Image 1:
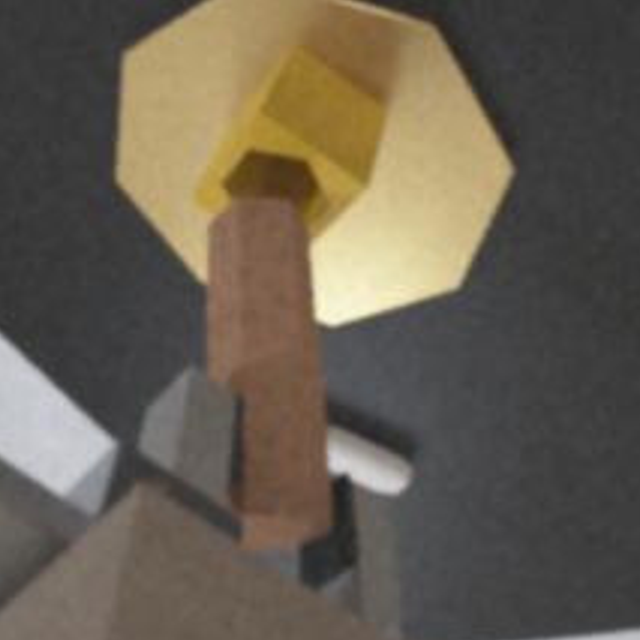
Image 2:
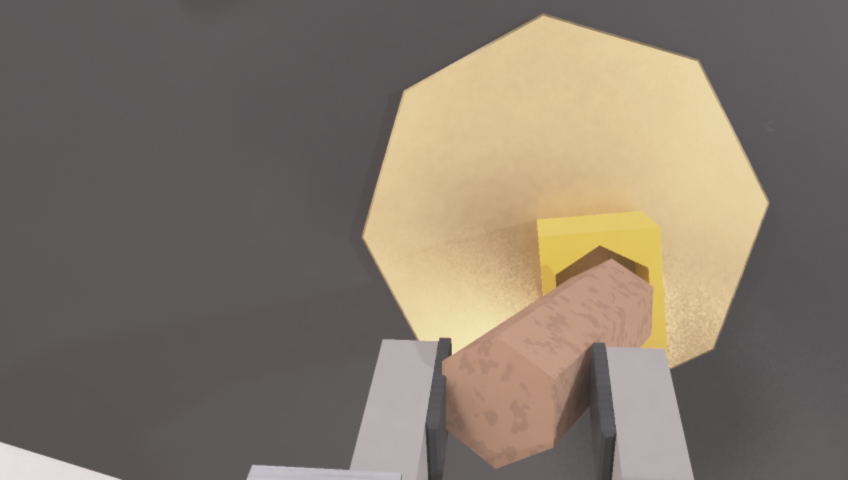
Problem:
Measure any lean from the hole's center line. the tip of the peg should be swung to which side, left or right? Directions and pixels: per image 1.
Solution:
right
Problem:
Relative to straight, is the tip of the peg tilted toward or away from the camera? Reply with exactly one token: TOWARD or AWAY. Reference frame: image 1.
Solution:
TOWARD
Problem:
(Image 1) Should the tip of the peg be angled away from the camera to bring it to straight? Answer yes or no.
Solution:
yes
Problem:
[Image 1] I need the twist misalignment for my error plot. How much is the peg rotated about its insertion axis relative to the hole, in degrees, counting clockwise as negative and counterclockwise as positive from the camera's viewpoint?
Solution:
-6°
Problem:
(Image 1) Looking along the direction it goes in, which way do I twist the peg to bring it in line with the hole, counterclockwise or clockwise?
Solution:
Twist it 6° counterclockwise.
